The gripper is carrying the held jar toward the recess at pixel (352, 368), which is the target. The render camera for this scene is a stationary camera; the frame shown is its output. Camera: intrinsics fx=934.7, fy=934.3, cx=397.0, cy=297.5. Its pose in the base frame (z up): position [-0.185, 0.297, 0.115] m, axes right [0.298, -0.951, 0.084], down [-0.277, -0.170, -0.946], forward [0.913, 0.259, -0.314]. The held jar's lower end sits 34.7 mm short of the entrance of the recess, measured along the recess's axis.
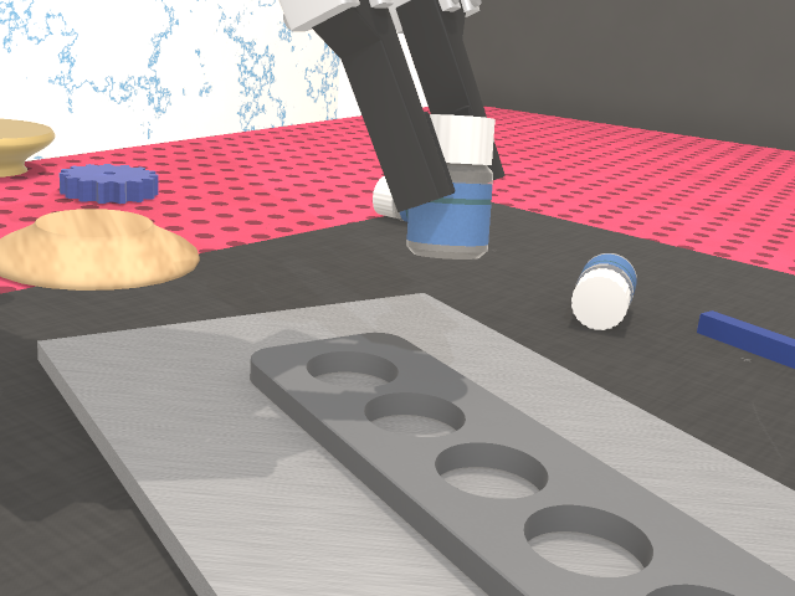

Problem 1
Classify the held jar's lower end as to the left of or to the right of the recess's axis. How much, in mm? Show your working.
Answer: Bottom at (446, 255), recess at (352, 368)
Gap along the axis ≈ 34.7 mm
Pushed straight in, it lands at (434, 373)
Its miss has a component of 81.8 px to the right
Scale that way ≈ 3.56 px/mm
Offset = 81.8 / 3.56 = 23.0 mm
=> 23.0 mm right

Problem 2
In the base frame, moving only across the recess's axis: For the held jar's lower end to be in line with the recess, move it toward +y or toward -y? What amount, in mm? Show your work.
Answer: Move to the right ≈ -22.9 mm, along [0.27, -0.96, 0.00]
Move away from the viewer ≈ -1.6 mm, along [0.96, 0.27, 0.00]
y: -22.9 × -0.96 + -1.6 × 0.27 = 21.6 mm
=> 21.6 mm +y

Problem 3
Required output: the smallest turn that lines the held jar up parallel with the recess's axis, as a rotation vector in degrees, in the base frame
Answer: [4, -9, 0]

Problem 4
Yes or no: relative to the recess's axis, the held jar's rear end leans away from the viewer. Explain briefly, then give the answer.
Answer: If it were straight, the held jar would be seen about 75° from end-on
It's seen about 84° from end-on
Its rear end leans 84 - 75 = 9° away from the viewer, so its bottom points toward the viewer
=> Yes

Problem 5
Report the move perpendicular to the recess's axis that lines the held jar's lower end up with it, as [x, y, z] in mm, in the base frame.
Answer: [-7.8, 21.7, 0.0]
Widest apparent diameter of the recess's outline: 92 px
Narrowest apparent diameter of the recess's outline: 36 px
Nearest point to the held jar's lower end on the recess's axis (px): (361, 249)
